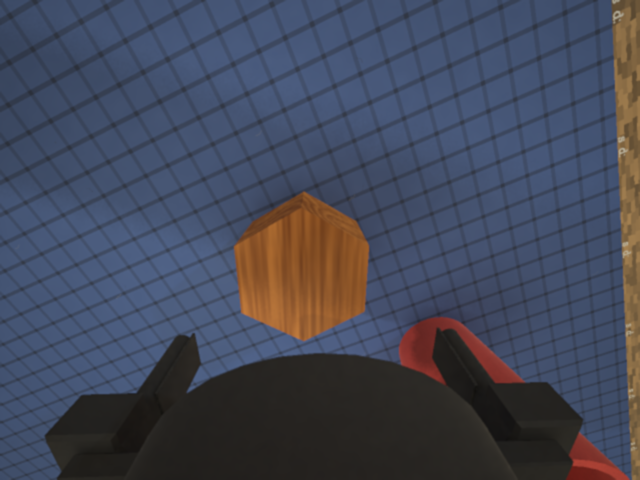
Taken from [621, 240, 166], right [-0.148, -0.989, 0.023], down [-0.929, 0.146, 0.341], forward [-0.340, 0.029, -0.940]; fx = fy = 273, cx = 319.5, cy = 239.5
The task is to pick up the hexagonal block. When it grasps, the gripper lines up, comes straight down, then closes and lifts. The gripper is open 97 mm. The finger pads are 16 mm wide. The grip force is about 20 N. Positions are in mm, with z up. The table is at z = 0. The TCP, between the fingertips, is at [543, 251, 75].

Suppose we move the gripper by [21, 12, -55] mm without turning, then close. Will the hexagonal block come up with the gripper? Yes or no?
Yes

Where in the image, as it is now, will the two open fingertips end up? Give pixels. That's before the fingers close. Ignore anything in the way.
[204, 253] and [373, 250]

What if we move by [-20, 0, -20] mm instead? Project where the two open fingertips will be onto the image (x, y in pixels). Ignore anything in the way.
[226, 351] and [417, 347]

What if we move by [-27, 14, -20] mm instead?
[202, 365] and [390, 360]
